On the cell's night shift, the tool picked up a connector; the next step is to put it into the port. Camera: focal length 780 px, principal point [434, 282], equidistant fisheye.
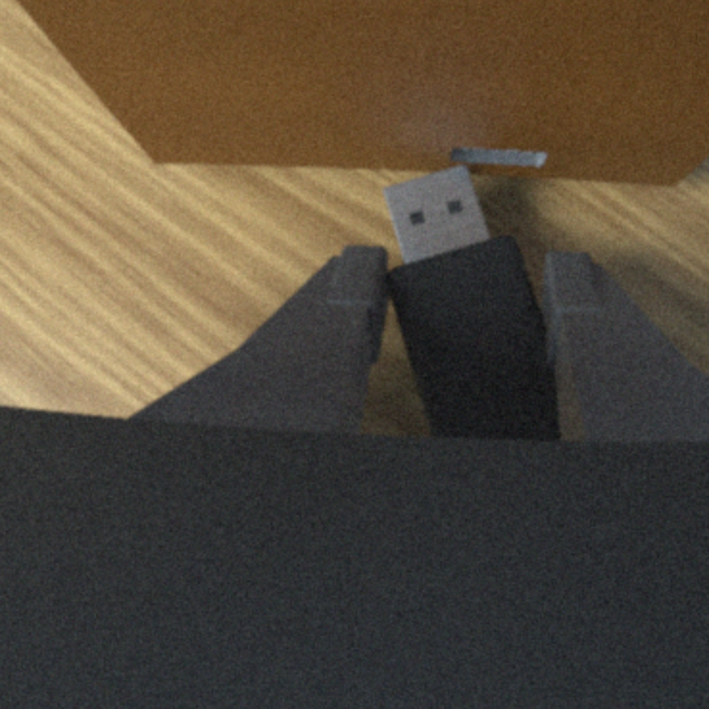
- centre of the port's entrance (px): [497, 156]
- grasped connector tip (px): [424, 180]
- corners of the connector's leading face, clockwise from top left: [381, 187], [465, 162], [465, 175], [384, 198]
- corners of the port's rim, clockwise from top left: [451, 147], [548, 153], [541, 166], [449, 160]
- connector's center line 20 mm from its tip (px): [467, 315]
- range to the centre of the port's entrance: 10.5 cm
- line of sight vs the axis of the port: 70°
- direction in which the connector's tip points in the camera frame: [-0.29, -0.93, 0.24]
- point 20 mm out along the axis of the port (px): [495, 304]
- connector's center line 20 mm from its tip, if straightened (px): [419, 323]

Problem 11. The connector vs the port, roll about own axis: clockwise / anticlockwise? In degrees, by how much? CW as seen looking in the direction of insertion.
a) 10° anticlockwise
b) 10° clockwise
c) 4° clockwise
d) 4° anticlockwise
d

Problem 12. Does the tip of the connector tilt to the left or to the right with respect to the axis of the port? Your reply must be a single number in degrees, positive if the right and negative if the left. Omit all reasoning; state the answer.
-19

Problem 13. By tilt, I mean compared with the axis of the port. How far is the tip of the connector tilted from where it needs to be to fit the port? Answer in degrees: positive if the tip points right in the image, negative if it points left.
-19°

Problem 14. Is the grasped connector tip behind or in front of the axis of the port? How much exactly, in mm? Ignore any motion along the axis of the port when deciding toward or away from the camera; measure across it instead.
4.8 mm behind
